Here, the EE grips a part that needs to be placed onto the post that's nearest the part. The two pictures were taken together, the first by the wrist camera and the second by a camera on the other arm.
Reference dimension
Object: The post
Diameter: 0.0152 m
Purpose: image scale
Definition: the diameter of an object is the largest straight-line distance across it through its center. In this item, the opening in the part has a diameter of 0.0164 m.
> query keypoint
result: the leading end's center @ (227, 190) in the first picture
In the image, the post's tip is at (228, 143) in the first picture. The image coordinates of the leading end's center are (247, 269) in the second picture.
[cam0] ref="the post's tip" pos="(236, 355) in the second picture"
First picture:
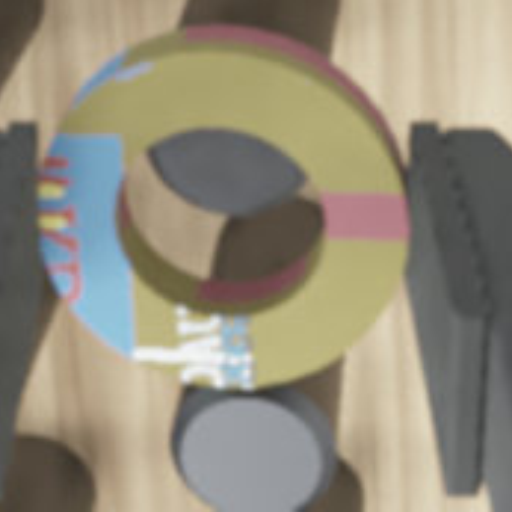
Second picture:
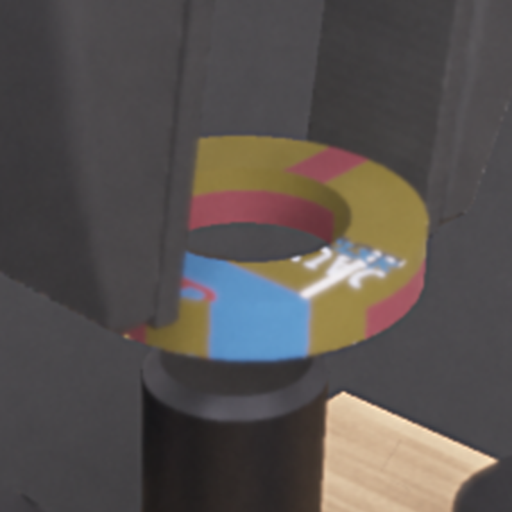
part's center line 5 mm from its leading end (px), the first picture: (219, 223)
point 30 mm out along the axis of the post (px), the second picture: (247, 14)
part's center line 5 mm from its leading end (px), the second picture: (248, 214)
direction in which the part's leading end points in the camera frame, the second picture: [-0.08, 0.90, 0.42]
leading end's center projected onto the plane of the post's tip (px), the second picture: (244, 351)
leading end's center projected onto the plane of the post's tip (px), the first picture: (239, 144)
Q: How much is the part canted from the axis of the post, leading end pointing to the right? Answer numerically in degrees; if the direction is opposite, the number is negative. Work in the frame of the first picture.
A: 0.4
